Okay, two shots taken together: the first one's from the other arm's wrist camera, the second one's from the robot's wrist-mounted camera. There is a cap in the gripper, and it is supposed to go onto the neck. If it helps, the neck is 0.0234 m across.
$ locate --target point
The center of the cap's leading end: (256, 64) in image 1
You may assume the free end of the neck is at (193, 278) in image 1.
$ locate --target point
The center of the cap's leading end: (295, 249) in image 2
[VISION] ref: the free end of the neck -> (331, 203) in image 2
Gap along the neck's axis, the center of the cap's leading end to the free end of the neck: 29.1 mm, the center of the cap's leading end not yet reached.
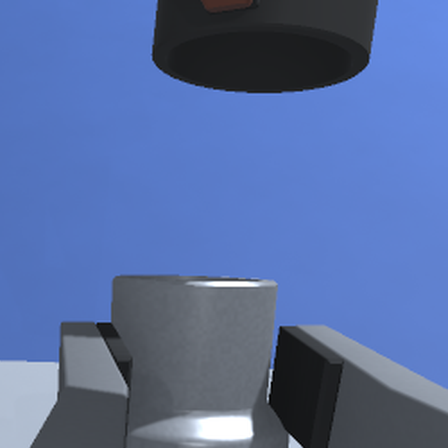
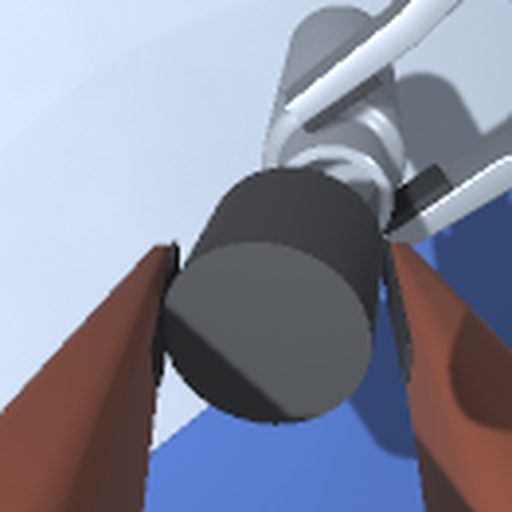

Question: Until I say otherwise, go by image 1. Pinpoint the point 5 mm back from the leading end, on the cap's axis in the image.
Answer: (261, 25)
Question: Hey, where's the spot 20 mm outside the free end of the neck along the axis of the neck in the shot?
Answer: (203, 130)
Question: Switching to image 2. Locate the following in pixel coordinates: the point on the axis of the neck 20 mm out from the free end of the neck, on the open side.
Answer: (328, 252)
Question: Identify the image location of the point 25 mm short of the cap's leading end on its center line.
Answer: (268, 328)
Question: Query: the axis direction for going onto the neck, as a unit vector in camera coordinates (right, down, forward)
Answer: [0.08, -0.43, 0.90]
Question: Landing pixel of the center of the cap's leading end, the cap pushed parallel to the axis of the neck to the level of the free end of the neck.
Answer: (304, 178)
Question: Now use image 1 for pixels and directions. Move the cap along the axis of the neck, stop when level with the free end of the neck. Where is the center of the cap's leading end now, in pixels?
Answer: (239, 279)
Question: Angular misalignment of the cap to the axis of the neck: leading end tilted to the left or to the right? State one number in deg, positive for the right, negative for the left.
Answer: -3
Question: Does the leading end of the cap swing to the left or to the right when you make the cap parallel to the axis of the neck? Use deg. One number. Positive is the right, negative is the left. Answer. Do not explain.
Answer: 3
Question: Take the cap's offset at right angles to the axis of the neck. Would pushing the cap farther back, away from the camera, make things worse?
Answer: Yes
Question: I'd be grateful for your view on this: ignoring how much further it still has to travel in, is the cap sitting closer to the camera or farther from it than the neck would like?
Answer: farther
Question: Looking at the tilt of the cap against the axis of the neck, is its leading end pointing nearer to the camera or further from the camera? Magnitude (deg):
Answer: nearer, 4 degrees
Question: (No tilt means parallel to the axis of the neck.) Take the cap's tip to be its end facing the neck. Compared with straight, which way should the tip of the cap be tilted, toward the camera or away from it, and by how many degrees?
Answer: Away from the camera, 4°
